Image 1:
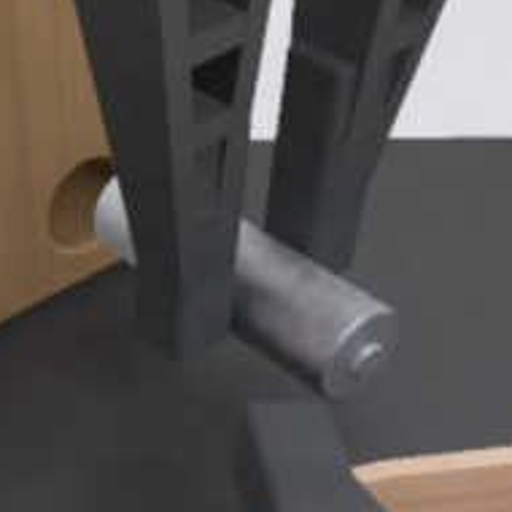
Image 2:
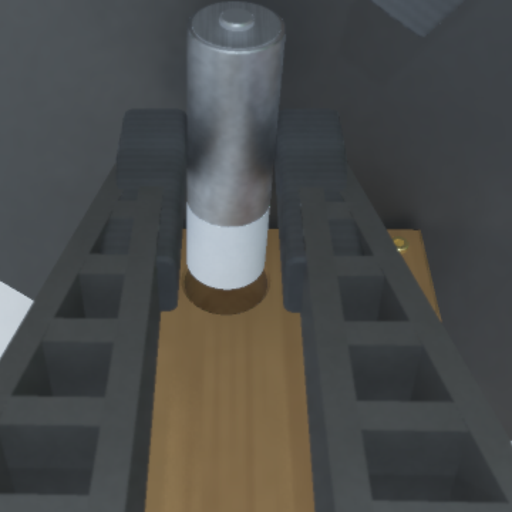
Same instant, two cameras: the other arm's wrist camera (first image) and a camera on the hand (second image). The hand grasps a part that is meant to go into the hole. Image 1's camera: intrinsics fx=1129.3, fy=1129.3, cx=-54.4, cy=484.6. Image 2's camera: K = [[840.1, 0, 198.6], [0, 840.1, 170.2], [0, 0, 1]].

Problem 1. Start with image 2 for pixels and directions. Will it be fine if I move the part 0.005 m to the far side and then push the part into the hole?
Yes. It's already straight, so go ahead.
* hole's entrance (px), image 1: [88, 206]
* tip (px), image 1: [128, 205]
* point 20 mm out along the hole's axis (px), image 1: [167, 254]
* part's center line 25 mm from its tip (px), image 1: [234, 274]
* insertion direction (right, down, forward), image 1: [-0.55, -0.54, 0.64]
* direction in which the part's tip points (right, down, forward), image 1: [-0.52, -0.56, 0.64]
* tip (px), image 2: [225, 260]
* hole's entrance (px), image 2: [225, 279]
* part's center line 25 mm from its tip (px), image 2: [230, 156]
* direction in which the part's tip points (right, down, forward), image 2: [-0.01, 0.75, 0.66]
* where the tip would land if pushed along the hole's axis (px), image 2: [225, 298]
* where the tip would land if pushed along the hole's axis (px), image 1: [86, 181]
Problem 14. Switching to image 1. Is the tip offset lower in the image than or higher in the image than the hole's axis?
higher
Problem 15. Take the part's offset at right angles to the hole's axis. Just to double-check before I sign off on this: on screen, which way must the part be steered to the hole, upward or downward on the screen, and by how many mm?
Downward, 3 mm
